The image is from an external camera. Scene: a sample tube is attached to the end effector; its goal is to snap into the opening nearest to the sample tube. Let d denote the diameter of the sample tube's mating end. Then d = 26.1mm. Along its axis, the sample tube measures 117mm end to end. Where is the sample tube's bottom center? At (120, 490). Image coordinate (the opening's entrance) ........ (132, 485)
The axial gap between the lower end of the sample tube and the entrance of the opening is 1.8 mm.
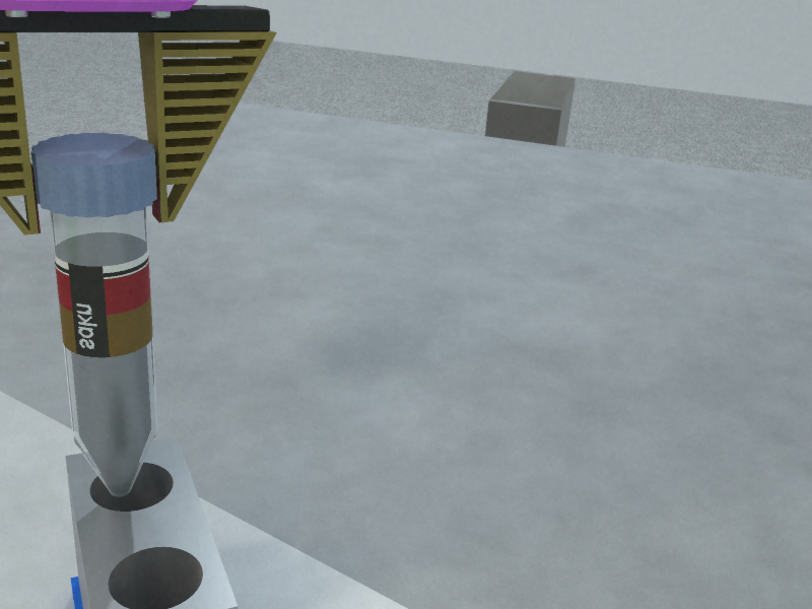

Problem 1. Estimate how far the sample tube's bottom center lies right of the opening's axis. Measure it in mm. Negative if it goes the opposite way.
-3.8

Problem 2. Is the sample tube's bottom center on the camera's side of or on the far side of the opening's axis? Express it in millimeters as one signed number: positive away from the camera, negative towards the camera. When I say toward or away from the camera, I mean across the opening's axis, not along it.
-4.3

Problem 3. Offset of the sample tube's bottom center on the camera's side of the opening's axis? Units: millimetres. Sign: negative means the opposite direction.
4.3
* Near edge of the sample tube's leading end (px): (120, 496)
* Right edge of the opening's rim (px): (173, 480)
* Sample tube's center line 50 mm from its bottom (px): (110, 359)
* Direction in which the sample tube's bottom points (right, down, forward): [-0.07, 0.90, 0.43]
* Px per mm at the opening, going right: 3.1
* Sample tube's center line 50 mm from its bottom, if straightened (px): (110, 359)
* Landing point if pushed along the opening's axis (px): (120, 495)
